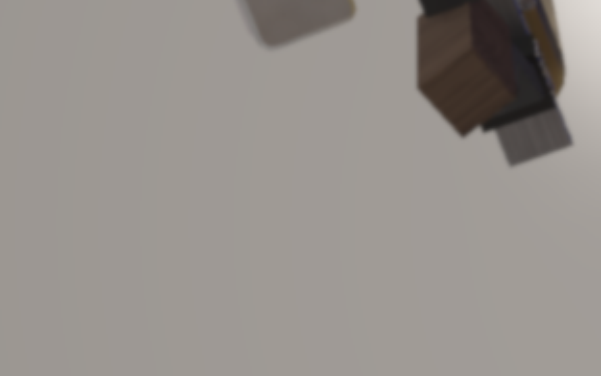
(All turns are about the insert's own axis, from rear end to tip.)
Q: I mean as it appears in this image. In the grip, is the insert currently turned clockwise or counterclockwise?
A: Counterclockwise
